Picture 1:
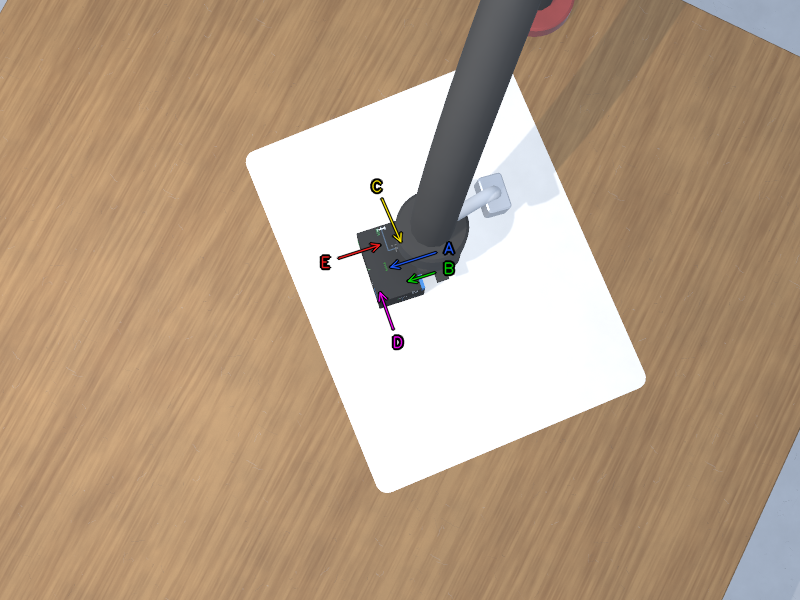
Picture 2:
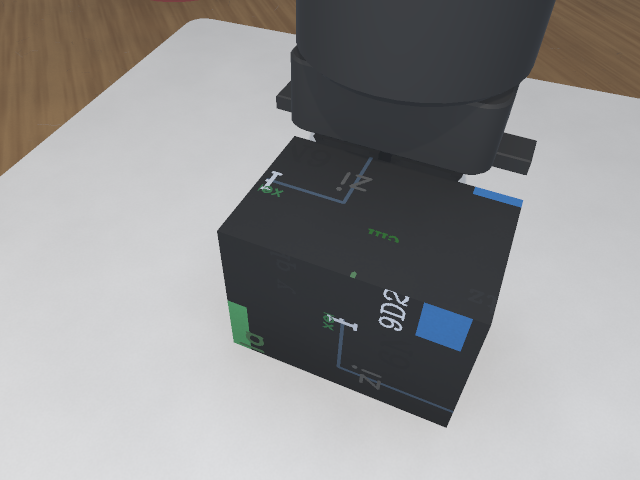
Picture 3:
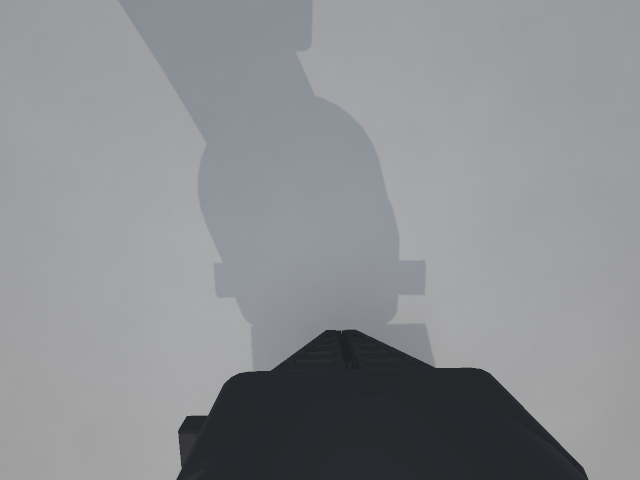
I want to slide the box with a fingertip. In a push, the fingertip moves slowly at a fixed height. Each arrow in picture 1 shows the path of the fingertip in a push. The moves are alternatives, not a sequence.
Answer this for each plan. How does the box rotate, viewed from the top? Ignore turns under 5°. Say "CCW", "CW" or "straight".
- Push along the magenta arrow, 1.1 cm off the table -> CW
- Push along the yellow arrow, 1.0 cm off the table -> CW
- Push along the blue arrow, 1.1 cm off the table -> straight
